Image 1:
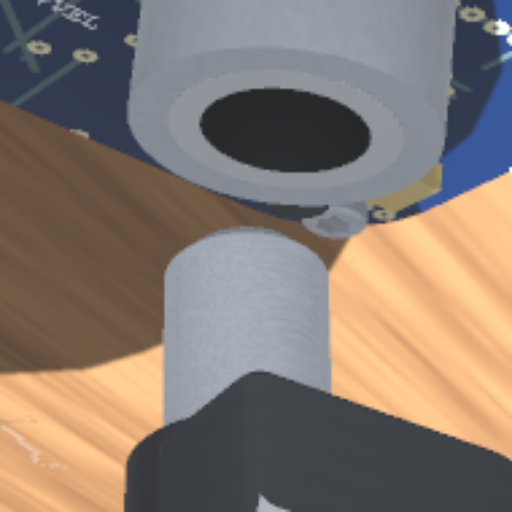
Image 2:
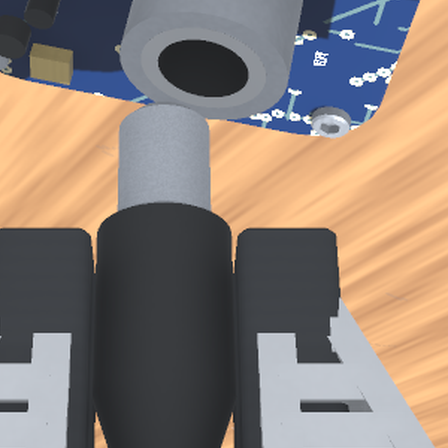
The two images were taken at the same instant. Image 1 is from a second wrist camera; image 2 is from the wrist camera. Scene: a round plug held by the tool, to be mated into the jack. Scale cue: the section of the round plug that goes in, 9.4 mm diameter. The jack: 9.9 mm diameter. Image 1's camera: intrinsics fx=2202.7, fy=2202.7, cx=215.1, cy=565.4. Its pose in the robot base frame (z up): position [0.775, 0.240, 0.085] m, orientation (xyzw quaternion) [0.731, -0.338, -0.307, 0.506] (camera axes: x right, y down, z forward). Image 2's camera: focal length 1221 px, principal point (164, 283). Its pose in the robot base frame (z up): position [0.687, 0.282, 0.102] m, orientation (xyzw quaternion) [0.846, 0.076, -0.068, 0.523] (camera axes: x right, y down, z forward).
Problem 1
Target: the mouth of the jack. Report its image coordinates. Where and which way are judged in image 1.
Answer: (285, 131)
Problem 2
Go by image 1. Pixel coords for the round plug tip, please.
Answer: (246, 260)
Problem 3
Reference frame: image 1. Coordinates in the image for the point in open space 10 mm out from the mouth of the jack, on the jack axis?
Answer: (268, 290)
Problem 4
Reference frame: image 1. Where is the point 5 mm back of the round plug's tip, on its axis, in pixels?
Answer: (246, 333)
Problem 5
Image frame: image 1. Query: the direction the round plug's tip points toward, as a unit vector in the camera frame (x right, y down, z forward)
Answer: [0.00, -0.89, 0.45]
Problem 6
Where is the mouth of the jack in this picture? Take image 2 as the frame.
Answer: (203, 69)
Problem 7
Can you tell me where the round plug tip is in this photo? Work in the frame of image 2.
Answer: (164, 119)
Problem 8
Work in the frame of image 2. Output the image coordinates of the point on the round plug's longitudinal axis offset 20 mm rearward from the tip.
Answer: (164, 290)
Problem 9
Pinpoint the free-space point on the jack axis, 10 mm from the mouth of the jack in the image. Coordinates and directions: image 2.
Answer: (185, 146)
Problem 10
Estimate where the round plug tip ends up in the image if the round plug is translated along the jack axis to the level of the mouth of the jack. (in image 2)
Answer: (177, 65)
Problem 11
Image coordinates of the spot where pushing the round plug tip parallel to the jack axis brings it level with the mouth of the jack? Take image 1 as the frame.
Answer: (258, 149)
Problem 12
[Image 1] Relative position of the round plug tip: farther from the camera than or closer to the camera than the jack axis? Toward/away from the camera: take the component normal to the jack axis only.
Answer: farther
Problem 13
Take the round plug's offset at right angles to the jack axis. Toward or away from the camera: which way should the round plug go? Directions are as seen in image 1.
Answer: Toward the camera
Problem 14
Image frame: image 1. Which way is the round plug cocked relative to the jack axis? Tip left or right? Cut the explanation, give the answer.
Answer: left
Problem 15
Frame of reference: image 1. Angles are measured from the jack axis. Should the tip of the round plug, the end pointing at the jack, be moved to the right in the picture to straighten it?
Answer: Yes
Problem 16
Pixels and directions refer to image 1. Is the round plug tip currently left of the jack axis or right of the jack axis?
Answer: left
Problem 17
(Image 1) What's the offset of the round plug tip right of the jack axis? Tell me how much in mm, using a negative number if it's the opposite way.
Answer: -1
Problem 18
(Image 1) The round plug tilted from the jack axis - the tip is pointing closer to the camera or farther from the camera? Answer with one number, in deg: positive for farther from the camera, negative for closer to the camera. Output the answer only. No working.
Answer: 9.6
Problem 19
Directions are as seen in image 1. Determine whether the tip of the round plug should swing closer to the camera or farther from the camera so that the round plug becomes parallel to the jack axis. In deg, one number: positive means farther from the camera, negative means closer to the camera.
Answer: -9.6
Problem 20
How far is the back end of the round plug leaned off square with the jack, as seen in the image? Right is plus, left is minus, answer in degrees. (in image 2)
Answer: 11.1°
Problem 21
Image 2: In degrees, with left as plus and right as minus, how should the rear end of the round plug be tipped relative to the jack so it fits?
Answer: +11.1°
